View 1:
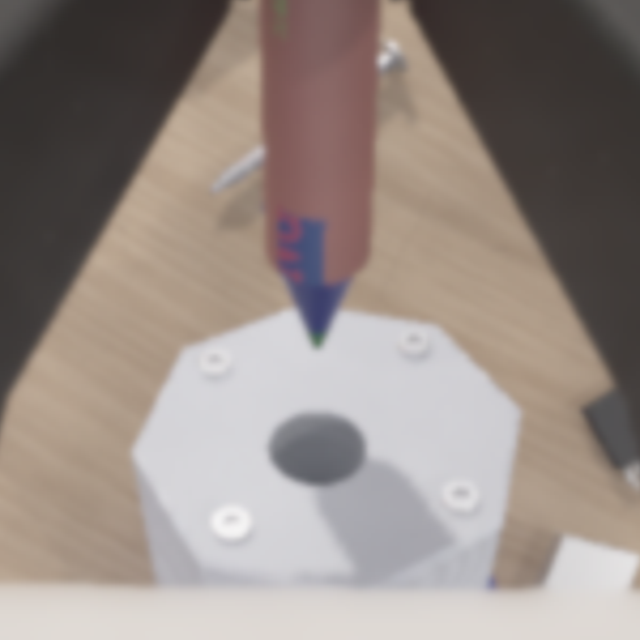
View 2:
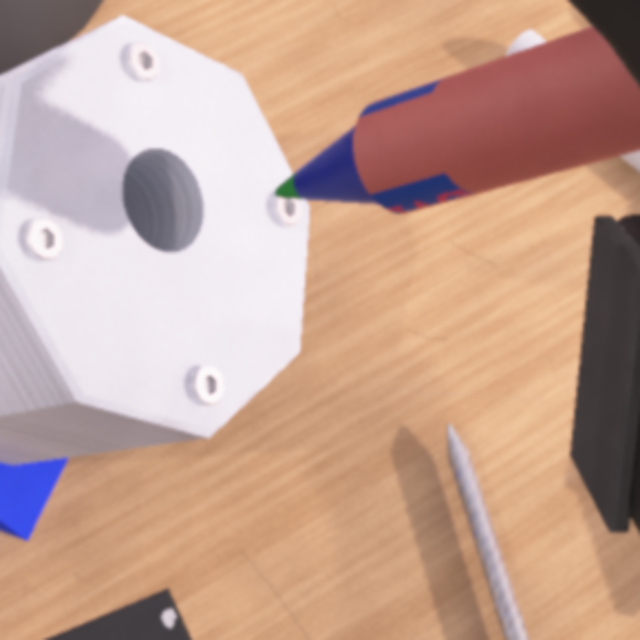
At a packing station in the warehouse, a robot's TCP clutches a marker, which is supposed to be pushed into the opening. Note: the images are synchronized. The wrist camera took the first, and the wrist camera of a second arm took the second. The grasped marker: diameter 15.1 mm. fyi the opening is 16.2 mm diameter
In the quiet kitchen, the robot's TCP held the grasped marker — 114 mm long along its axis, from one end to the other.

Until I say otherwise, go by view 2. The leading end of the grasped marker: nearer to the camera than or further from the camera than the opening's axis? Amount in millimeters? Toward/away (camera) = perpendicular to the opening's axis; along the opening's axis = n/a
Further, 2.4 mm
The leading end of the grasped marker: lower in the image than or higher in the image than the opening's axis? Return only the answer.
Lower
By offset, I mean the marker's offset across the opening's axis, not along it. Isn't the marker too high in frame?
No
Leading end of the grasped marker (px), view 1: (317, 346)
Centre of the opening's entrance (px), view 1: (317, 447)
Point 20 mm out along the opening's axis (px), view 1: (318, 370)
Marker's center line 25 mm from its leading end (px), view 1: (318, 228)
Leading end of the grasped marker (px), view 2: (278, 192)
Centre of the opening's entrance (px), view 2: (164, 200)
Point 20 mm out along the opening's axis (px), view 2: (256, 169)
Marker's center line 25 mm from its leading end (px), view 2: (415, 150)
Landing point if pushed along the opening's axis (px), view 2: (183, 221)
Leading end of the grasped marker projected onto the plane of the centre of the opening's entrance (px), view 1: (316, 426)
